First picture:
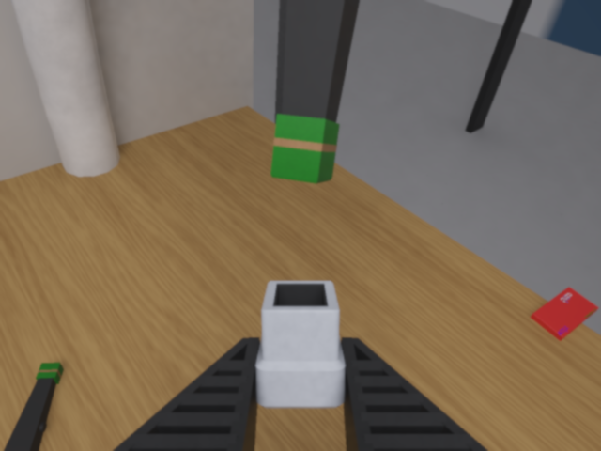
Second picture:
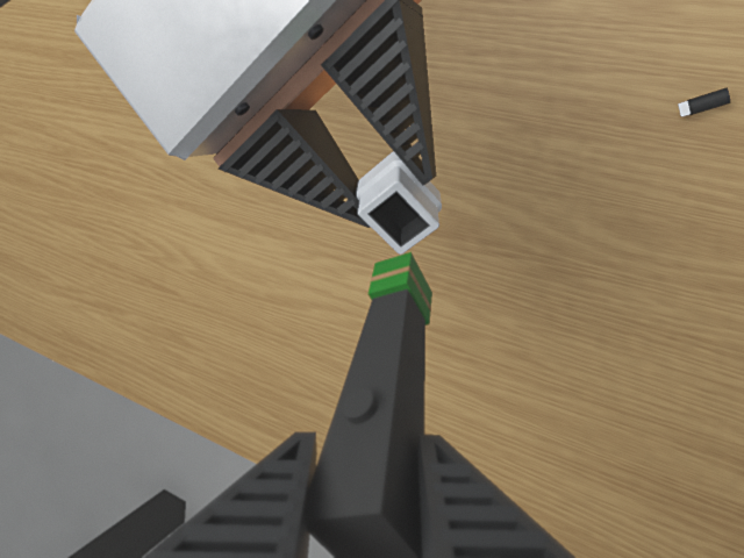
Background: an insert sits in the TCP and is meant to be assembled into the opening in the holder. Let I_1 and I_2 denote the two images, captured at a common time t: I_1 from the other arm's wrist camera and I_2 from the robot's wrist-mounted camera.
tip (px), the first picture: (302, 178)
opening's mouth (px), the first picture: (300, 294)
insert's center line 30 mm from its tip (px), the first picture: (318, 48)
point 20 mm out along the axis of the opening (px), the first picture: (300, 214)
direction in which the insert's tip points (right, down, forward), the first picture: [-0.12, 0.97, 0.19]
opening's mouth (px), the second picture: (398, 219)
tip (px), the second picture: (404, 276)
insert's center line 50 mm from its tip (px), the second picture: (381, 421)
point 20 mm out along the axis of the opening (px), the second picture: (398, 252)
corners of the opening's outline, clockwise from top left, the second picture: (369, 214), (396, 192), (427, 225), (401, 245)
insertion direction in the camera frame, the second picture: [0.05, -0.57, 0.82]
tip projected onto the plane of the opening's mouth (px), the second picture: (404, 228)
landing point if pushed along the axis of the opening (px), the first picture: (302, 289)
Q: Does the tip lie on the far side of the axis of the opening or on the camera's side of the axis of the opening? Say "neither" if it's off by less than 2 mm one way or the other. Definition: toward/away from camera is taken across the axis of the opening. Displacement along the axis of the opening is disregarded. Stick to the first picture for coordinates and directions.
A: far side
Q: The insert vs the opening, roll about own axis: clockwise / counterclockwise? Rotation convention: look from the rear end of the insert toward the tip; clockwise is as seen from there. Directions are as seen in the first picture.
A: clockwise
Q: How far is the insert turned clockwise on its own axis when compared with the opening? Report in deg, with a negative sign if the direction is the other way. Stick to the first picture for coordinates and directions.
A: 17
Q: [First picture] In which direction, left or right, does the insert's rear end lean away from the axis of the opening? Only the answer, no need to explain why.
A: right
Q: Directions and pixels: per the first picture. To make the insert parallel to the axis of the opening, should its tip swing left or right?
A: right
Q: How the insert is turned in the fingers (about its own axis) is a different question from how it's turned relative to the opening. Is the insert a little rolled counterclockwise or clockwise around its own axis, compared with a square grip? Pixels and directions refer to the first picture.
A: counterclockwise
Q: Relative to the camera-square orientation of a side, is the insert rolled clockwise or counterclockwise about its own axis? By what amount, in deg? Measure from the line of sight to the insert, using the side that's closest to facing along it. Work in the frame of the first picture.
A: clockwise, 16 degrees
